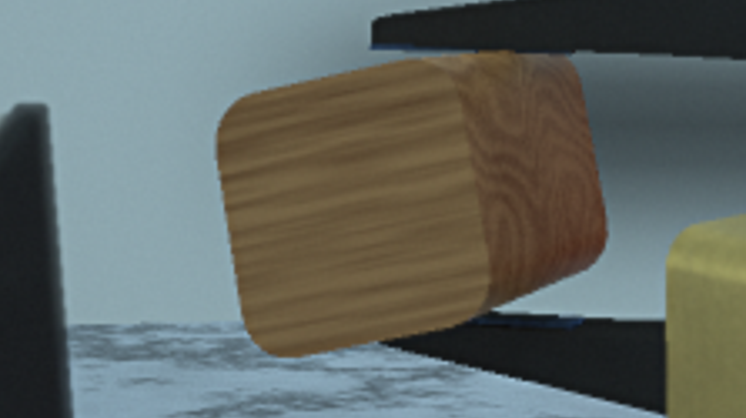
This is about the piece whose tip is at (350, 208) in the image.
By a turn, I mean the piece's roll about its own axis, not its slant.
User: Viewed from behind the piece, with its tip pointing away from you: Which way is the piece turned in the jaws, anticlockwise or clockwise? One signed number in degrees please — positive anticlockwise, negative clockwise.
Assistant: -12
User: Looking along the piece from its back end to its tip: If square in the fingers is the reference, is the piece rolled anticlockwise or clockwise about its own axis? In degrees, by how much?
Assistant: clockwise, 12°
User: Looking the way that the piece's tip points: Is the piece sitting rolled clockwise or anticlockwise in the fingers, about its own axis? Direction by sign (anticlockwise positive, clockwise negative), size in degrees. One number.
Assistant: -12
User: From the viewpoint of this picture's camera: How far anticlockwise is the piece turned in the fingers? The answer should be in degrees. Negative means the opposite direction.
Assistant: 12
